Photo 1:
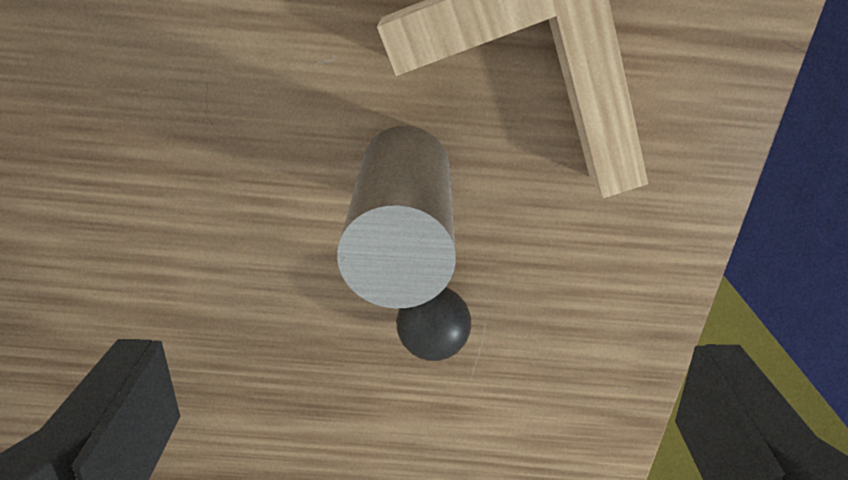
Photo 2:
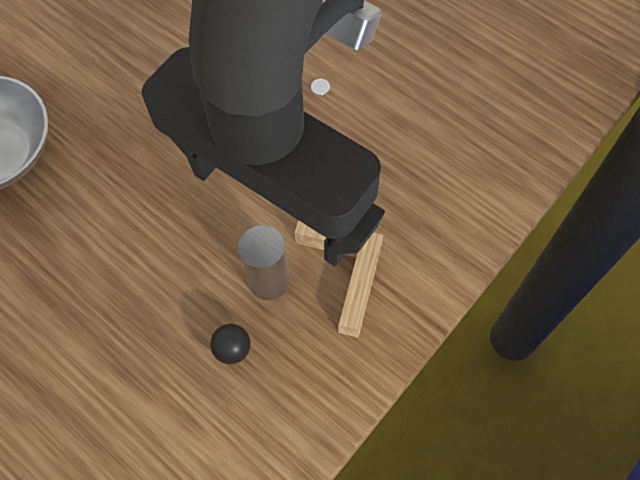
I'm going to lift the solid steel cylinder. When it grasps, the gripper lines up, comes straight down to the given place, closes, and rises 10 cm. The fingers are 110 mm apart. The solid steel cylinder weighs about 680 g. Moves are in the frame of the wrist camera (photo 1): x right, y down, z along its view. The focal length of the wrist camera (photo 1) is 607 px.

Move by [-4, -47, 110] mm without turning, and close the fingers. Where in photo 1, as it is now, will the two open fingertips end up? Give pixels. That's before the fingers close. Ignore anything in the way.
[277, 197] and [554, 199]

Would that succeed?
Yes

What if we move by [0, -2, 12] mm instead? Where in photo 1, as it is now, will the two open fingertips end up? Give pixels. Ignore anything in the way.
[193, 357] and [661, 361]

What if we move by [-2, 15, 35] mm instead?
[215, 404] and [620, 408]
